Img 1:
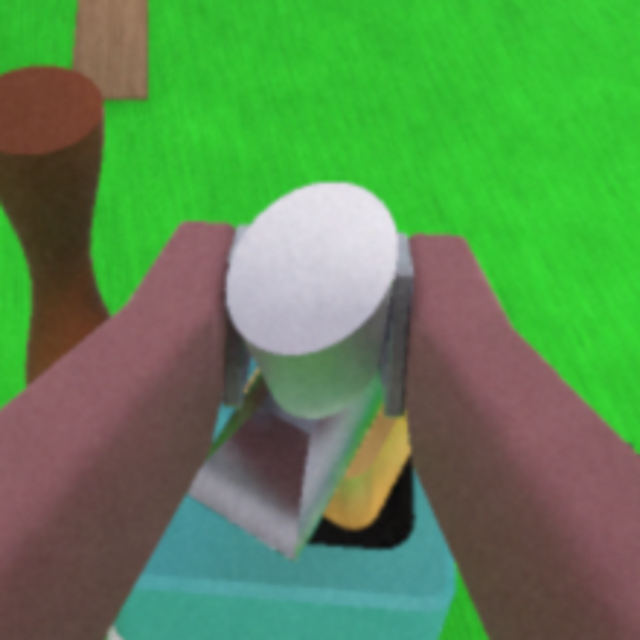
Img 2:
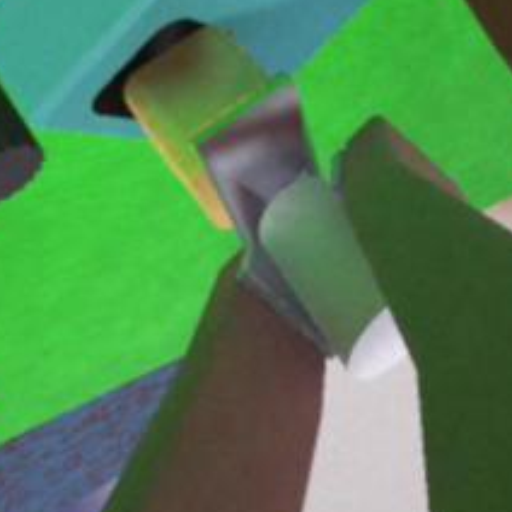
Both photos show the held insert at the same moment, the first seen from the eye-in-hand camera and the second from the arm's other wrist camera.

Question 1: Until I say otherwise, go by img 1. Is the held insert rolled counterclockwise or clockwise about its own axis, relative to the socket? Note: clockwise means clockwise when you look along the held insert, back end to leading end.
clockwise
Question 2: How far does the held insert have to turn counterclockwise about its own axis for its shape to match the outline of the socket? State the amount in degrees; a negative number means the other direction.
28
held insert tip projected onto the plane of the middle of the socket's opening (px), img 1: [336, 455]
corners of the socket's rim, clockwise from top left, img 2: [173, 12], [243, 37], [158, 122], [78, 112]
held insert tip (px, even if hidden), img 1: [337, 447]
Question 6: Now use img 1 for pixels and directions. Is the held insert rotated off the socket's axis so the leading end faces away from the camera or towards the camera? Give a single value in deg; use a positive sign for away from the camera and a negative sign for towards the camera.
12
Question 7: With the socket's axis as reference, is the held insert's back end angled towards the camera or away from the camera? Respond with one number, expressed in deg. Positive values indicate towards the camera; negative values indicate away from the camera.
12
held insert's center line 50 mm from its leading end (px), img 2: [348, 274]
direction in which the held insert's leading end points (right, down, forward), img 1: [0.09, 0.61, 0.79]
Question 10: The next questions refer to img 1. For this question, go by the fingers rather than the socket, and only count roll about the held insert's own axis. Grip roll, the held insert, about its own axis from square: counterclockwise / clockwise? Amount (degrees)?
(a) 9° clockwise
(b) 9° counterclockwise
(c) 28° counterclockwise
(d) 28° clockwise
d
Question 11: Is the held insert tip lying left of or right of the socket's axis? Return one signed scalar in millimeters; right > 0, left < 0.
-0.8
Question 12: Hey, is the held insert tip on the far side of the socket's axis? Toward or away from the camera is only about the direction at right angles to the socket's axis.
yes
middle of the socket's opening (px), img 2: [165, 72]
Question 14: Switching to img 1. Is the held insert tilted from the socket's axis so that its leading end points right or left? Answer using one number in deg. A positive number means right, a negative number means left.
6
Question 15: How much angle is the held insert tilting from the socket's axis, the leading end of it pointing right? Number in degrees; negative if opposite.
6
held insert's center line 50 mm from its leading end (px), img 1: [318, 309]
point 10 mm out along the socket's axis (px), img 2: [195, 112]
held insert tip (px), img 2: [184, 82]
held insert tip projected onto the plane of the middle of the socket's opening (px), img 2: [176, 73]
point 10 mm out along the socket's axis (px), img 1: [344, 441]
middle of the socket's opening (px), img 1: [338, 473]
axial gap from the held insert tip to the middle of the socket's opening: 2.6 mm
